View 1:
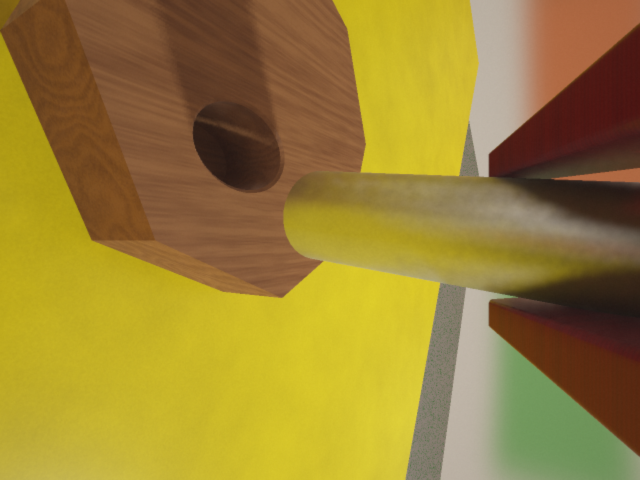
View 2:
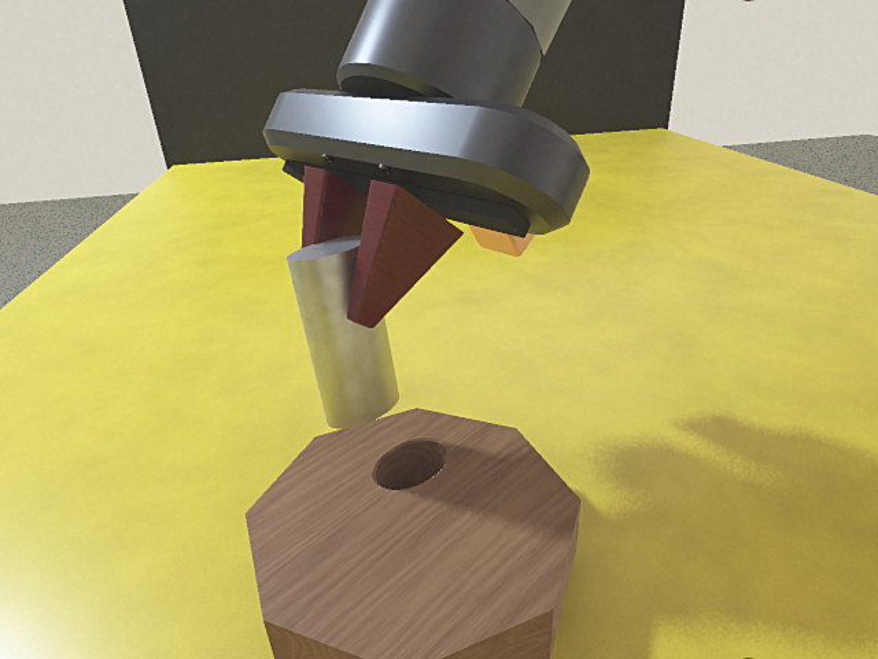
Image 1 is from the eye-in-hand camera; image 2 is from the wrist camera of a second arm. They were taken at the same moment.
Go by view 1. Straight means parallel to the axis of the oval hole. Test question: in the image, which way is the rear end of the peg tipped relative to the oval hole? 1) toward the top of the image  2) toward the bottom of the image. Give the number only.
2
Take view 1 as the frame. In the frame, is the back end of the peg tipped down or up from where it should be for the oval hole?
down
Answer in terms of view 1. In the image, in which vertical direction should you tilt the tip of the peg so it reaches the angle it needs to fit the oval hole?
Down
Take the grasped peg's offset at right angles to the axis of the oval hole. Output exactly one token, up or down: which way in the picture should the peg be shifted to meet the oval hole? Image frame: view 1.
up
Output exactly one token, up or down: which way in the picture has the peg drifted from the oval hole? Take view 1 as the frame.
down
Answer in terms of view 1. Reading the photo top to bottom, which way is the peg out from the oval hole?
Toward the bottom
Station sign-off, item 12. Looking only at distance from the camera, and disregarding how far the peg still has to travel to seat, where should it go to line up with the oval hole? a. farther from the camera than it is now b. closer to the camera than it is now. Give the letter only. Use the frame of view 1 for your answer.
b
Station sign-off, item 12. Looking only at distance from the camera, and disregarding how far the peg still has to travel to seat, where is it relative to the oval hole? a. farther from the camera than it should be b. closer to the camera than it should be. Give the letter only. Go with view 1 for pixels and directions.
a
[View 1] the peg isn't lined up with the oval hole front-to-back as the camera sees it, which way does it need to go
forward, toward the camera
